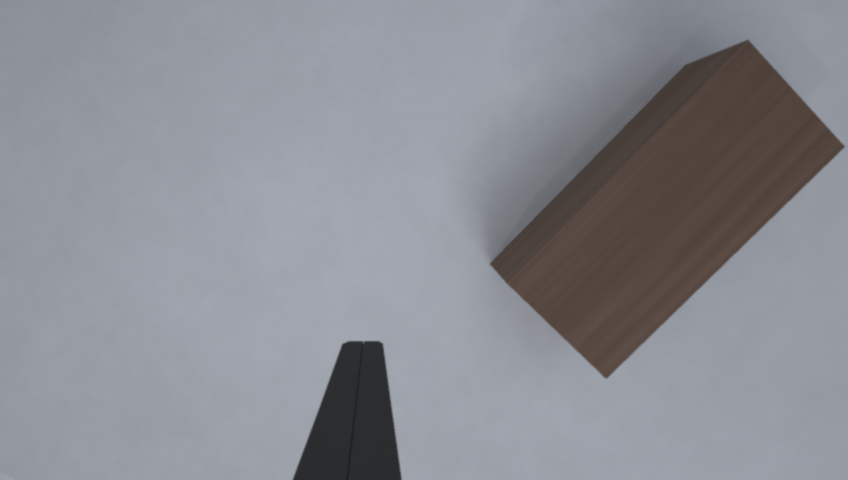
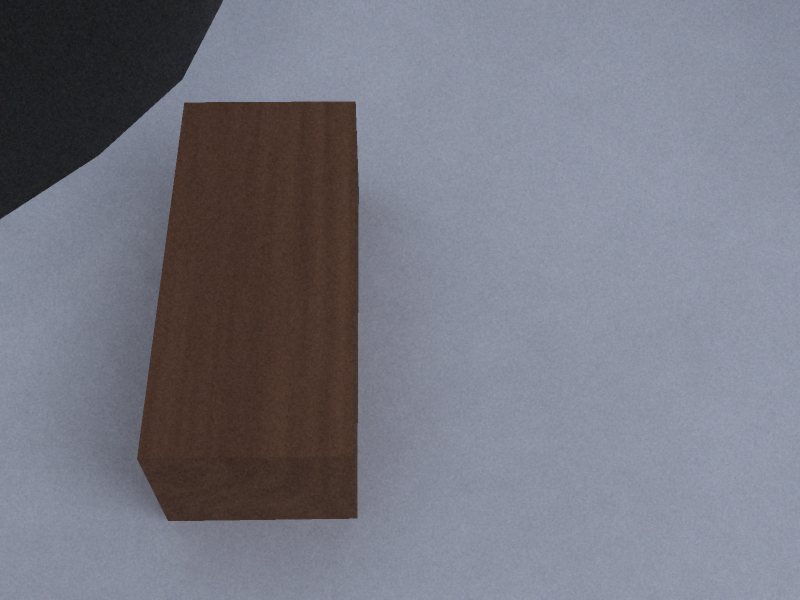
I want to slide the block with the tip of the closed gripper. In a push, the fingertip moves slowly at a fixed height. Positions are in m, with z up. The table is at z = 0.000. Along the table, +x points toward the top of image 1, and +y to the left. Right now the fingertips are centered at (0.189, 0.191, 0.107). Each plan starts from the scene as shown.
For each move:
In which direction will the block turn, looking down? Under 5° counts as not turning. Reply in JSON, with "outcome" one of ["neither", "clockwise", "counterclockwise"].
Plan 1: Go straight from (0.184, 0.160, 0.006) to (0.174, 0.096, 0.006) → {"outcome": "counterclockwise"}
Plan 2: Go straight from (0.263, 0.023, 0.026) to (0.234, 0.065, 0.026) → {"outcome": "neither"}
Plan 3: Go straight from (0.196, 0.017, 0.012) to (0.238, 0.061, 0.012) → {"outcome": "counterclockwise"}
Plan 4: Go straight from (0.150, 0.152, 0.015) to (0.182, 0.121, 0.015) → {"outcome": "neither"}
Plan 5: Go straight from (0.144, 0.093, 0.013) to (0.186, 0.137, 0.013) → {"outcome": "clockwise"}
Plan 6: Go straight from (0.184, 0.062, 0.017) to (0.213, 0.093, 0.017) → {"outcome": "neither"}
